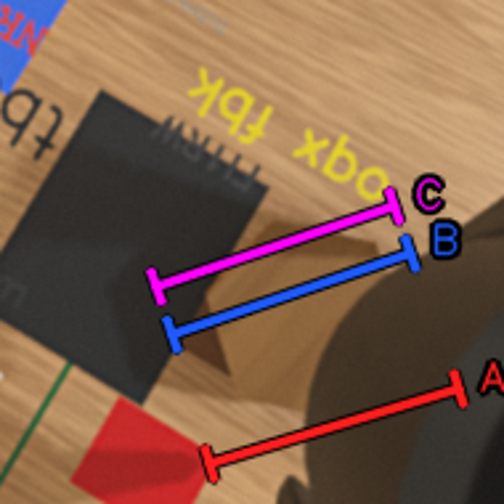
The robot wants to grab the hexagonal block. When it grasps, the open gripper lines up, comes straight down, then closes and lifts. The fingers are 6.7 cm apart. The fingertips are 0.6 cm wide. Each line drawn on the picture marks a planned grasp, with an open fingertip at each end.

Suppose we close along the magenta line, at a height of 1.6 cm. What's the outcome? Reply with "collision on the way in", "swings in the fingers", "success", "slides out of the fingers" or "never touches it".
slides out of the fingers
